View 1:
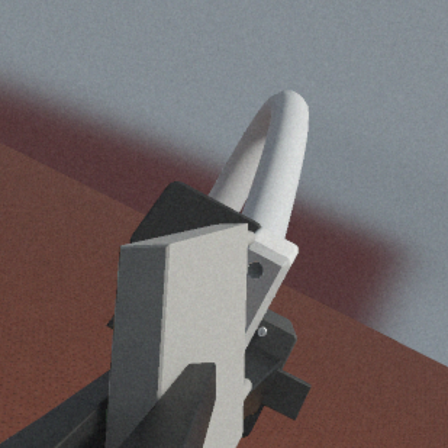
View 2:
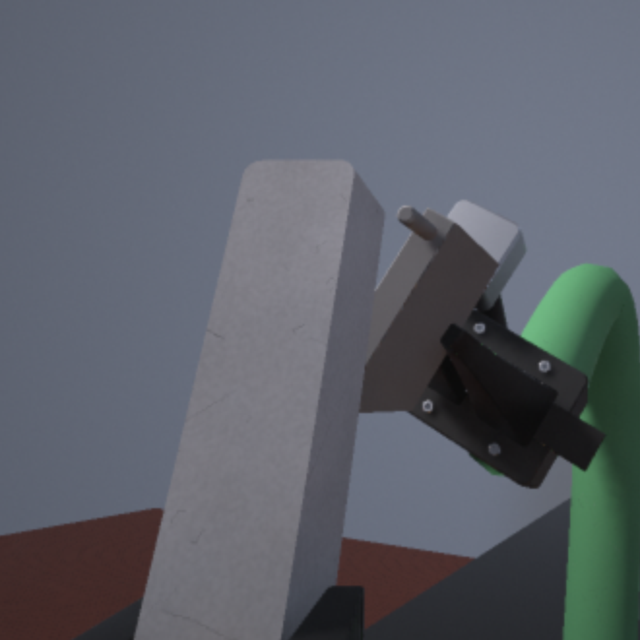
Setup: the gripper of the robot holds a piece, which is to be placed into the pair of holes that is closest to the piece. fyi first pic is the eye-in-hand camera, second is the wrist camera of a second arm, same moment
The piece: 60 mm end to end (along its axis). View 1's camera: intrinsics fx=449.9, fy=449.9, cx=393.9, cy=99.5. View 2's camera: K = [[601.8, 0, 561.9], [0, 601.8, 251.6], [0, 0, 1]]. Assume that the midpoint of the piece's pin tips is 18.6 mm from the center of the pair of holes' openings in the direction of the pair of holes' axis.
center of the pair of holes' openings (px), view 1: [225, 325]
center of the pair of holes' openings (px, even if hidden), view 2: [324, 360]
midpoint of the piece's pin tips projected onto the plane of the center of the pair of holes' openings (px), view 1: [263, 284]
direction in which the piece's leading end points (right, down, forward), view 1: [-0.03, 0.19, 0.98]
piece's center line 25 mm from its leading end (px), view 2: [400, 313]
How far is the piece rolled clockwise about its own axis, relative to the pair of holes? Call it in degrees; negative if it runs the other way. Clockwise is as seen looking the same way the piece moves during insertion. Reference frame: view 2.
-30
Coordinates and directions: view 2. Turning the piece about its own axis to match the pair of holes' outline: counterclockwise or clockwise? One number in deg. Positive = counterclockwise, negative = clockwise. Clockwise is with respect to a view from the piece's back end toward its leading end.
-30
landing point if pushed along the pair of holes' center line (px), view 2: [314, 263]
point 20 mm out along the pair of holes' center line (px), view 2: [366, 381]
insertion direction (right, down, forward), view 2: [-0.03, -0.37, -0.93]
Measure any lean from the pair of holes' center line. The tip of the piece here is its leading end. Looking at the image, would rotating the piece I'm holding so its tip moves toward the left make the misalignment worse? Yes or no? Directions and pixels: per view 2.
Yes
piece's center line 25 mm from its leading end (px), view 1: [214, 338]
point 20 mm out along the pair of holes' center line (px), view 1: [201, 358]
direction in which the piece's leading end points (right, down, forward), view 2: [-0.13, -0.24, -0.96]
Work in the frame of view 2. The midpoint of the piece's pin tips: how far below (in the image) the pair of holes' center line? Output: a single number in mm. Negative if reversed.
-16.9
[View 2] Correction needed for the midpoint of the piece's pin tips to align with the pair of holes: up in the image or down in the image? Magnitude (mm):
16.9 mm down
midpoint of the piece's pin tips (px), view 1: [246, 309]
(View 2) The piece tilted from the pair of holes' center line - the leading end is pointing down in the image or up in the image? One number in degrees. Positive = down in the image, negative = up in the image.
8
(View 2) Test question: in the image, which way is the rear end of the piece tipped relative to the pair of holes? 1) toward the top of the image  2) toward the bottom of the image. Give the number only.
1
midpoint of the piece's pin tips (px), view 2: [353, 295]
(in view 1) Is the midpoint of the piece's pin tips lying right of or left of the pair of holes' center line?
right
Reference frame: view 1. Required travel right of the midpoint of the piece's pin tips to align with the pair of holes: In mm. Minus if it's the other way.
-11.9
